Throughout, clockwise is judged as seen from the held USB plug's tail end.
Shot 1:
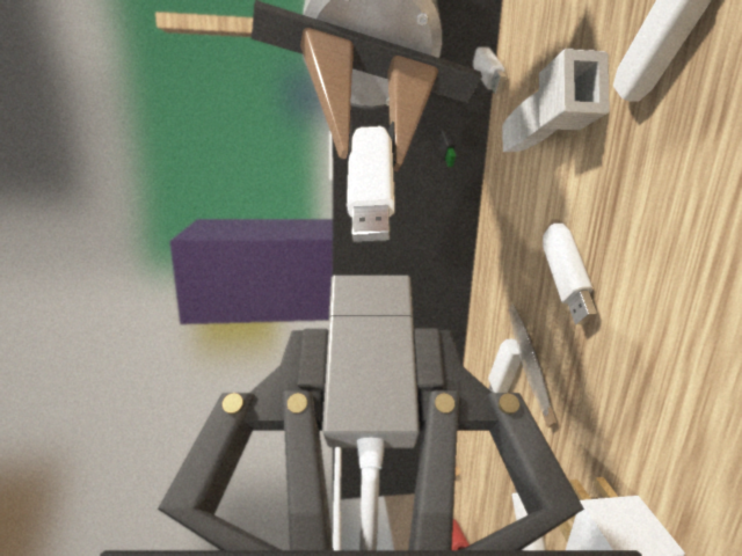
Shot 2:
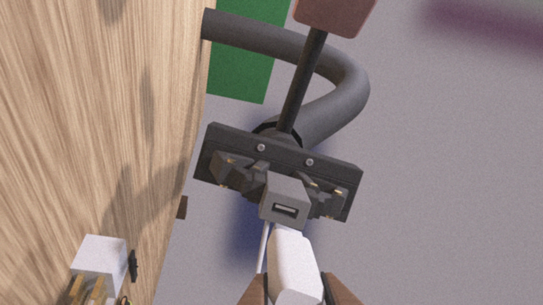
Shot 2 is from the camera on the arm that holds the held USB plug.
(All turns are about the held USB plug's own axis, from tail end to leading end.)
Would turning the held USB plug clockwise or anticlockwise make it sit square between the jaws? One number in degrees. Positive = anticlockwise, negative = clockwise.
22
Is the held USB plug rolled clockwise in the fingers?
Yes
